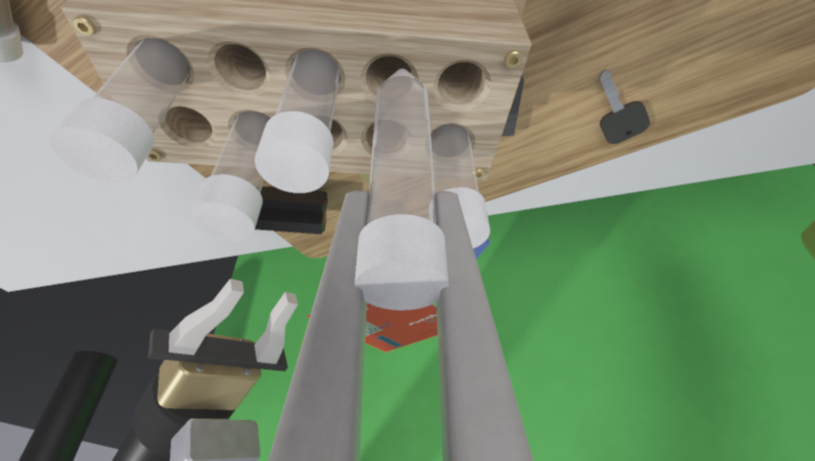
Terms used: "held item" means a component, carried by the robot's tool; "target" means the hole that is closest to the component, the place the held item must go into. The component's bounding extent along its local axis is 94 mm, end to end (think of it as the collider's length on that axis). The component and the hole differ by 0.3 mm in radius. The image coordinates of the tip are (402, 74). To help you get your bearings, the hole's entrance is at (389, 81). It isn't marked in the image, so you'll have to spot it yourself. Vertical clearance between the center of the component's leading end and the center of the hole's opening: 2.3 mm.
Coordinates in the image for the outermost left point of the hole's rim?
(365, 80)
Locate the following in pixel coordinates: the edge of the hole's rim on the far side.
(389, 102)
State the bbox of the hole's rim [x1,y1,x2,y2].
[365, 58, 413, 102]
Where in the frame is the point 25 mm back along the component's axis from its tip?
(402, 113)
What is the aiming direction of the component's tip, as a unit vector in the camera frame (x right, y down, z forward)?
[-0.01, -0.78, 0.62]
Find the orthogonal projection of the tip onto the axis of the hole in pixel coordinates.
(389, 85)
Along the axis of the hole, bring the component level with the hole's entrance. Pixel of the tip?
(402, 71)
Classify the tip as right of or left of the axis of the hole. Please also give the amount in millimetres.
4.8 mm right
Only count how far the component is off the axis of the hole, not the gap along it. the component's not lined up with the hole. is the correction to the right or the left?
to the left
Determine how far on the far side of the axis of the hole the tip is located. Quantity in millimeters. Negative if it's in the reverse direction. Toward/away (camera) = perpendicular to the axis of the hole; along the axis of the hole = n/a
-4.6
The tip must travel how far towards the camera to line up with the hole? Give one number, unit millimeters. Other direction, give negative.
-4.6
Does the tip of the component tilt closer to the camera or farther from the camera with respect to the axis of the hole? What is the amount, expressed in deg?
0 degrees
